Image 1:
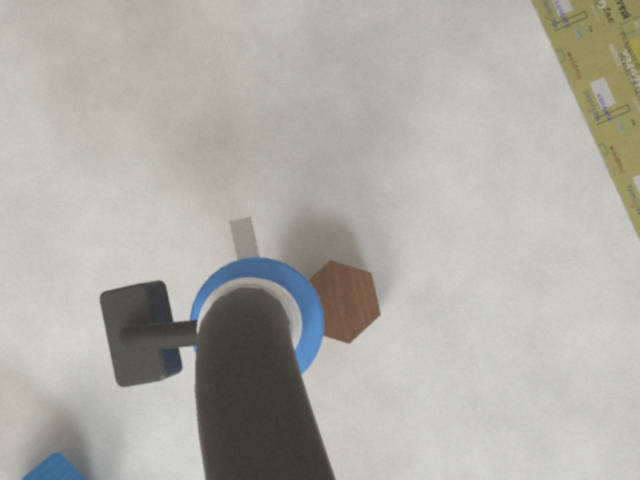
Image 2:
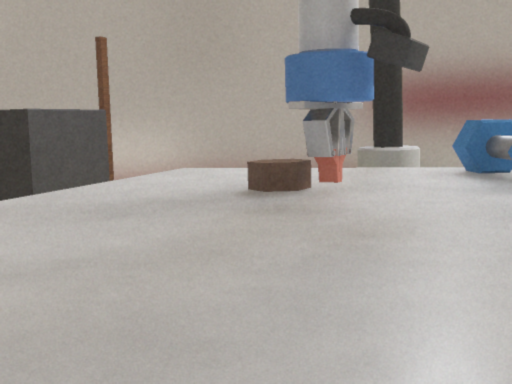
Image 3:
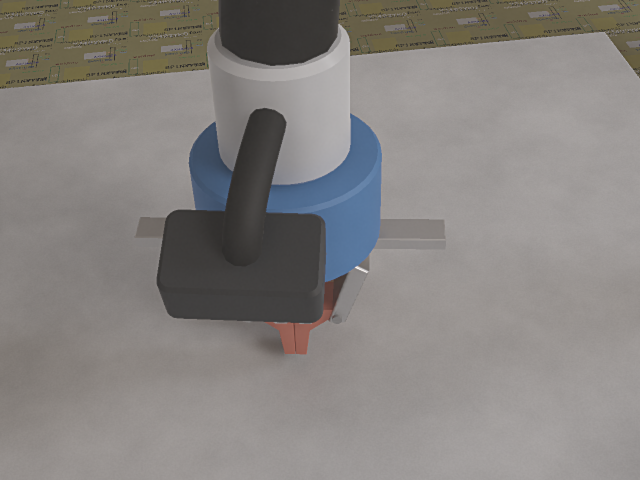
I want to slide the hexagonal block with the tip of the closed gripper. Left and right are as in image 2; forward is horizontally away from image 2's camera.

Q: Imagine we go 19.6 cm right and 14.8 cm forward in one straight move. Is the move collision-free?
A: No
